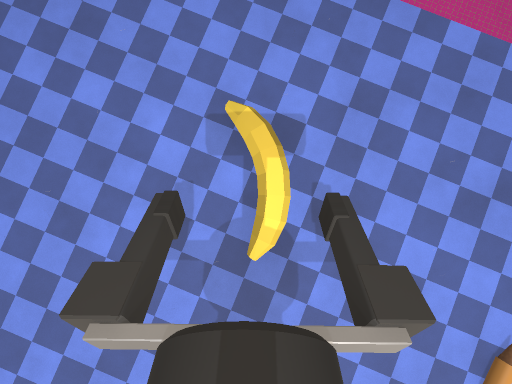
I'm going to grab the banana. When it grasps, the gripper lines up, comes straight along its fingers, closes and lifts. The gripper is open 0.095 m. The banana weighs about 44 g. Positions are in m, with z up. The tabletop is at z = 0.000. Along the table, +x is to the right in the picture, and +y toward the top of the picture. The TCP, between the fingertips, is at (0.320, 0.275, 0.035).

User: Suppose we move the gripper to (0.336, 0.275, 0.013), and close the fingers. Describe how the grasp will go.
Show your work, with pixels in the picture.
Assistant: Open fingertips: (212, 203) and (333, 204)
Their height above the table: 0.013 m
Way in: clear.
The fingers overlap it by 0.020 m from their tips.
Width at the pads: 0.026 m
Once gripped, the pads press on it about 10° from head-on.
Weight: about 44 g
Center of mass: (264, 174)
The pads can hold that.
Answer: It's held firmly, and lifts cleanly.
